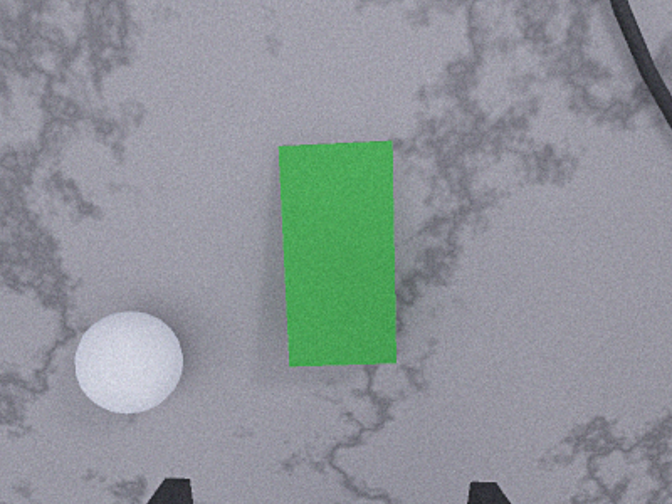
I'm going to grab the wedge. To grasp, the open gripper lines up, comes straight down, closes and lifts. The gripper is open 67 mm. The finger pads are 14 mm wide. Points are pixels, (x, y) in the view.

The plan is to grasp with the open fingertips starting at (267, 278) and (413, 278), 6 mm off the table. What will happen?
It's held firmly, and lifts cleanly.
